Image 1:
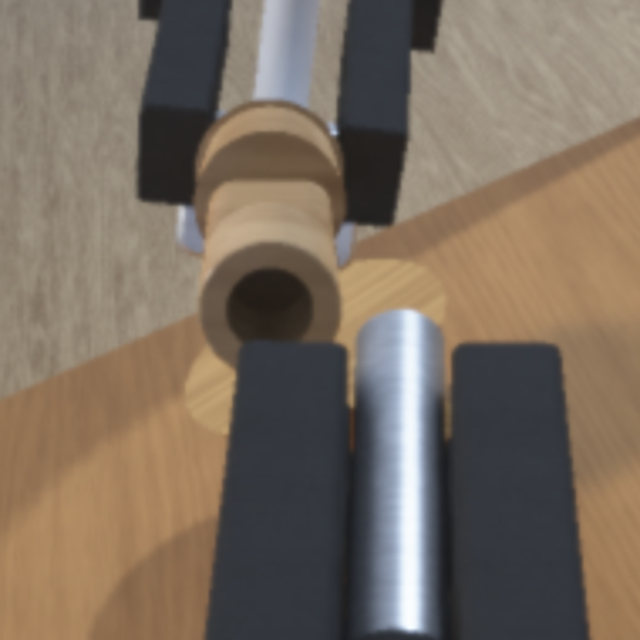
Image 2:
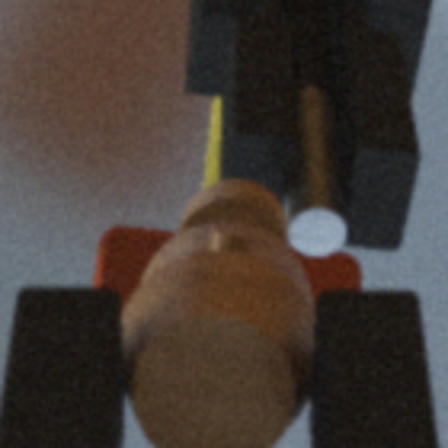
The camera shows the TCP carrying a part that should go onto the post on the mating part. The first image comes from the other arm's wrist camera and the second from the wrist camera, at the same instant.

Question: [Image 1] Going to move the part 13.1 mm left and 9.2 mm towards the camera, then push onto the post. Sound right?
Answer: No. That move goes the wrong way. Tilt the part's tail end 3° right and 24° towards the camera, pivoting on its leading end. Shift the part 13.1 mm right and 9.2 mm towards the camera. Then guide it straight on.
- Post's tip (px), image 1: (400, 344)
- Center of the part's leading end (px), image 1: (269, 309)
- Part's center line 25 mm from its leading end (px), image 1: (270, 247)
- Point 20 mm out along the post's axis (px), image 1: (401, 214)
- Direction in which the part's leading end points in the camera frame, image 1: [0.09, 0.19, -0.98]
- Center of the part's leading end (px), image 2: (235, 232)
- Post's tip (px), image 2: (317, 233)
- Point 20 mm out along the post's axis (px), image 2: (323, 314)
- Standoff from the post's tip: 14.6 mm
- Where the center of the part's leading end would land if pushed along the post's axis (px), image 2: (235, 175)
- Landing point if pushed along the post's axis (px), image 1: (260, 408)
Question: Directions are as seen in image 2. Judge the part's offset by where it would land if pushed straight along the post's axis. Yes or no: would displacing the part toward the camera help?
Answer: No
